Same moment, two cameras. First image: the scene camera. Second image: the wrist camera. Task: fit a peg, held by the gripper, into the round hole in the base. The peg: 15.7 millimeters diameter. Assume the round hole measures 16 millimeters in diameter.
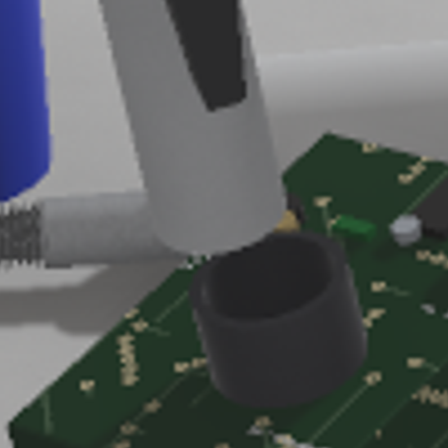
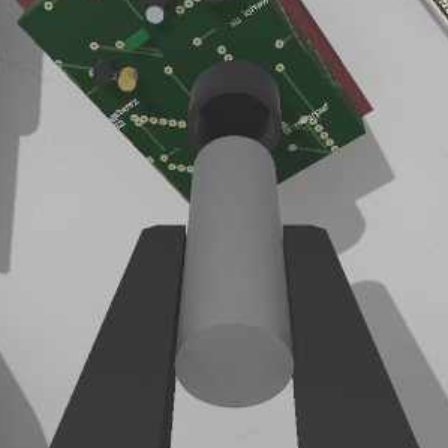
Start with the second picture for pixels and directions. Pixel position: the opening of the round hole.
(234, 127)
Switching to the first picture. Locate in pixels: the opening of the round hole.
(268, 278)
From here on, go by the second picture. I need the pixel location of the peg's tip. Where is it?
(234, 171)
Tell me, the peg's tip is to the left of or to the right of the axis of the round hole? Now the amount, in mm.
0.3 mm right
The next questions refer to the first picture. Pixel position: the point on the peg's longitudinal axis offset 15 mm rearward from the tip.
(195, 106)
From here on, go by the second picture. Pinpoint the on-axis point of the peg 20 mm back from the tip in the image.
(234, 236)
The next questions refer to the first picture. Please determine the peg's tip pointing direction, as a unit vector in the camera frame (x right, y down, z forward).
[0.20, 0.88, 0.43]
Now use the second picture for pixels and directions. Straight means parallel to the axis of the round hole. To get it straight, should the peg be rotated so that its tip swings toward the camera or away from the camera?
Toward the camera
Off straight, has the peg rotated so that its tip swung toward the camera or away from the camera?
Away from the camera
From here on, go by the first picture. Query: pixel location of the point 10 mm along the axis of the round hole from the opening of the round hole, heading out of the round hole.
(249, 208)
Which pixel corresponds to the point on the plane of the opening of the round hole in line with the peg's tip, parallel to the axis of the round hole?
(240, 288)
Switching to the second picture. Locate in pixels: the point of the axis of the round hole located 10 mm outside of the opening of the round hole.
(233, 154)
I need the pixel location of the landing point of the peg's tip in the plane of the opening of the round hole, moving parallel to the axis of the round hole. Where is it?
(235, 142)
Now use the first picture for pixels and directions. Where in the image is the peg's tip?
(220, 213)
